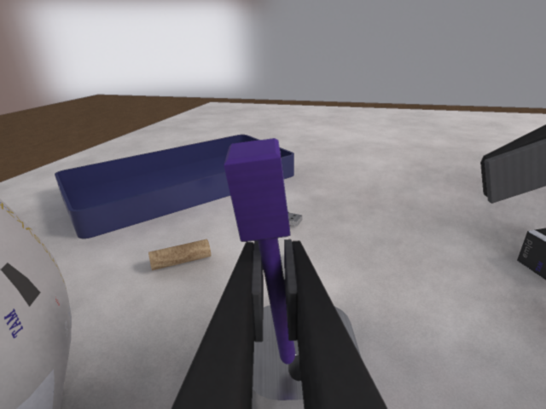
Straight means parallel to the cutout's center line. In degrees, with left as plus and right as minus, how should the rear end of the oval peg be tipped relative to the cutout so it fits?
-6°
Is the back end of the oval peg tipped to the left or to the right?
left
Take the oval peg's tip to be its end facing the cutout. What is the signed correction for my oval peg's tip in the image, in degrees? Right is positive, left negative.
-6°
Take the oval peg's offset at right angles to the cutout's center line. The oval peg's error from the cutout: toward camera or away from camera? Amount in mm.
Toward camera, 1.0 mm.
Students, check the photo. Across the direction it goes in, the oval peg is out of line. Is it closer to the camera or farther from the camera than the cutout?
Closer
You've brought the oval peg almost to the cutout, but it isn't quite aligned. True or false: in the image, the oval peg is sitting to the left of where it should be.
True
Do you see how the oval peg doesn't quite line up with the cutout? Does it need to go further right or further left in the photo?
It needs to go further right.
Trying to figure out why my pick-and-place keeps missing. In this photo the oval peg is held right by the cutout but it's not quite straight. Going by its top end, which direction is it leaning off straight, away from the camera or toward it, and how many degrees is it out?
Toward the camera, 2°
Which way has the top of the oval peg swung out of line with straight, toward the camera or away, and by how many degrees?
Toward the camera, 2°
